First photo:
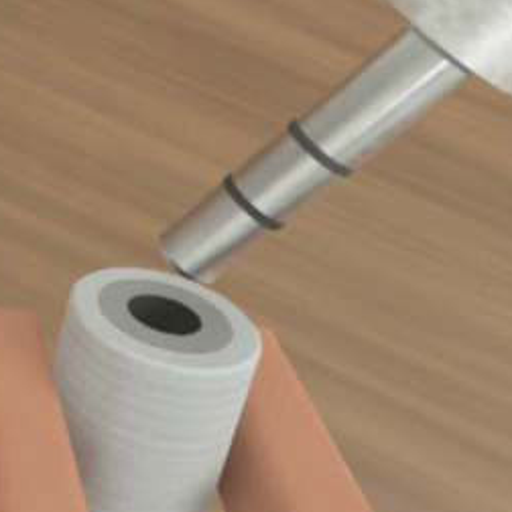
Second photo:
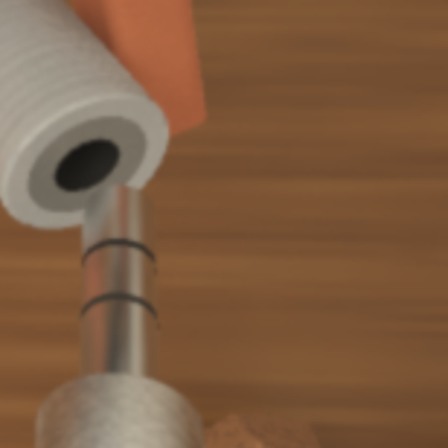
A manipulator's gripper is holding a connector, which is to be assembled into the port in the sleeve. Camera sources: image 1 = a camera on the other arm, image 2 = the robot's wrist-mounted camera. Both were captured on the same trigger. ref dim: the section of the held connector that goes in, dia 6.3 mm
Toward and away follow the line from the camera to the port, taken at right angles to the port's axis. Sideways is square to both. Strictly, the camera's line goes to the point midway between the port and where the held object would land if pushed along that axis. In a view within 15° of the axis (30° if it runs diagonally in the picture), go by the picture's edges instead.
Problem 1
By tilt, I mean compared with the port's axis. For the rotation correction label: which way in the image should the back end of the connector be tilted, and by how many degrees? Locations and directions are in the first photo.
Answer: Left, 29°
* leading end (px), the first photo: (179, 262)
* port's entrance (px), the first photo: (163, 314)
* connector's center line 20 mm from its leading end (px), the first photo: (349, 123)
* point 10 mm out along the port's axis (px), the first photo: (188, 228)
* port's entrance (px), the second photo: (86, 165)
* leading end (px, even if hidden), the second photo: (118, 204)
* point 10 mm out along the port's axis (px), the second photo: (139, 230)
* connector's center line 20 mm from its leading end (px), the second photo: (118, 345)
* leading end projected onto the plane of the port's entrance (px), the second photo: (86, 164)
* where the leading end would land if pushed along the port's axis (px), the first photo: (164, 315)
